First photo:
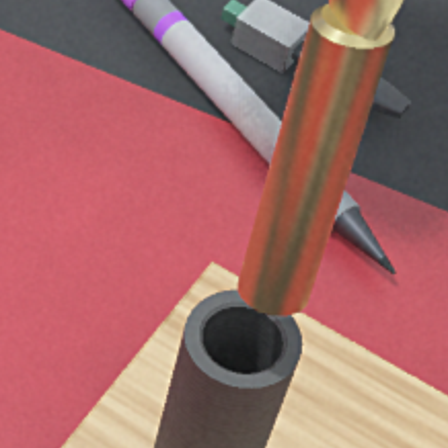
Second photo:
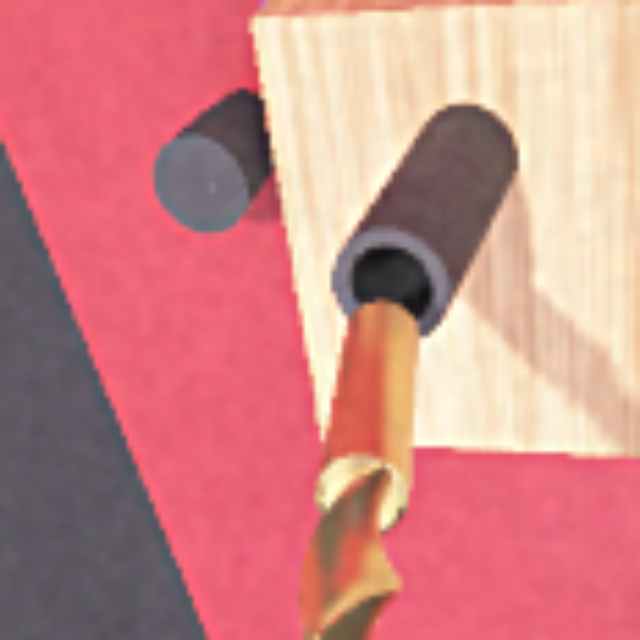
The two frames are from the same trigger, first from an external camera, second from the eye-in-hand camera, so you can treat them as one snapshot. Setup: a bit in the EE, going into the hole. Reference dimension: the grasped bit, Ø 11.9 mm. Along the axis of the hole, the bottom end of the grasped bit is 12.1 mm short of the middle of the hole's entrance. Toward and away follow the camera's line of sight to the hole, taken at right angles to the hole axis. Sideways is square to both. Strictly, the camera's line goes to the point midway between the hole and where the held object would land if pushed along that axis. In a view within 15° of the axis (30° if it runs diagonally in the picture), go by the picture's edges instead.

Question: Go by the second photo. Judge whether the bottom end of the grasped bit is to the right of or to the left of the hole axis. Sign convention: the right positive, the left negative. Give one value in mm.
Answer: 2.6
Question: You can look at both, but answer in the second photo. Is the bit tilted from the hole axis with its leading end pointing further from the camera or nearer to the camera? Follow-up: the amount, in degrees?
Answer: 12.1° further
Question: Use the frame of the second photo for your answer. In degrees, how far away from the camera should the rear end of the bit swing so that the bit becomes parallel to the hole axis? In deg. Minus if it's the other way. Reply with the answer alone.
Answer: 12.1
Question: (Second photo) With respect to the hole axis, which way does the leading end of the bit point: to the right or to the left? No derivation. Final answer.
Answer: left
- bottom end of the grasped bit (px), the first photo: (271, 296)
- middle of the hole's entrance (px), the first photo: (243, 337)
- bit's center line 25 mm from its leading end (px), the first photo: (307, 177)
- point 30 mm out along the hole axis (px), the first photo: (276, 234)
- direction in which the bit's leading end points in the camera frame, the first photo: [-0.06, 0.73, 0.68]
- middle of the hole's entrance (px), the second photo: (390, 288)
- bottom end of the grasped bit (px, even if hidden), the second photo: (382, 335)
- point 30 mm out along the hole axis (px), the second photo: (335, 382)
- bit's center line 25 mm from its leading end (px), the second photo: (373, 403)
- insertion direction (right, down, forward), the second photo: [0.29, -0.66, 0.69]
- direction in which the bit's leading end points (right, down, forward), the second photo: [0.07, -0.60, 0.80]
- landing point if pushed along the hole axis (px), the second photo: (402, 299)
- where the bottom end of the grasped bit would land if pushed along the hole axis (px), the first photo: (258, 336)
